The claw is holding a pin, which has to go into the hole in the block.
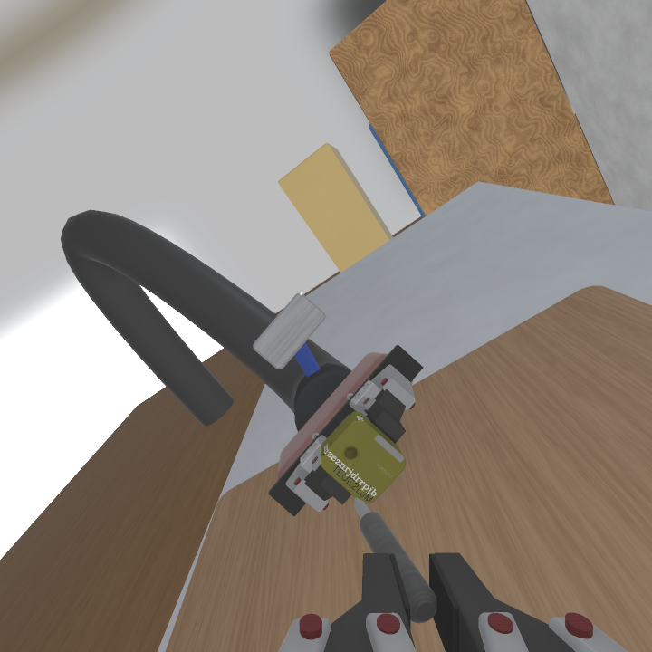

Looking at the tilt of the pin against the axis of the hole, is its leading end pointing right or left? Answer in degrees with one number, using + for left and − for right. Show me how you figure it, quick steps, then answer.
Leading end at [355, 498]
50 mm back along its center line: [407, 583]
If it were straight, that would be at [371, 588]
The difference has a component of 36.5 px right
At about 3.76 px/mm, that's 36.5 / 3.76 = 9.7 mm
Its rear end leans asin(9.7 / 50) = 11° that way, so its leading end points left
Final answer: 11
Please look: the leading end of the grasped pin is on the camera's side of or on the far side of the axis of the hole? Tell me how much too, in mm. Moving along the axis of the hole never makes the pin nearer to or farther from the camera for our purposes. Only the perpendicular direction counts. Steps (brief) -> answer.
Leading end at [355, 498], hole at [351, 454]
Gap along the axis ≈ 29.0 mm
Pushed straight in, it lands at [349, 468]
Its miss has a component of 14.2 px away from the camera
Scale that way ≈ 2.1 px/mm
Offset = 14.2 / 2.1 = 6.8 mm
Final answer: far side, 6.8 mm
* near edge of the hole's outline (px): [349, 447]
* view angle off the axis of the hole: 21°
